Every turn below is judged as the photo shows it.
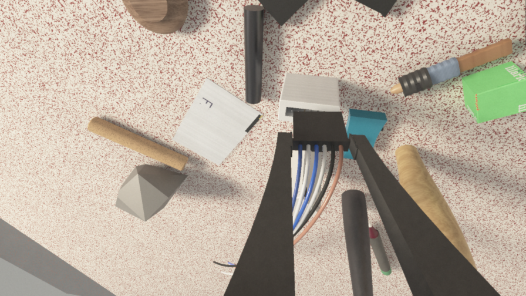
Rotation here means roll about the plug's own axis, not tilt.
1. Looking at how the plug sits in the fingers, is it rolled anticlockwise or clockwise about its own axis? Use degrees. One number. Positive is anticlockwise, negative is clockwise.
2

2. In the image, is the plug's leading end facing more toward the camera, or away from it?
away
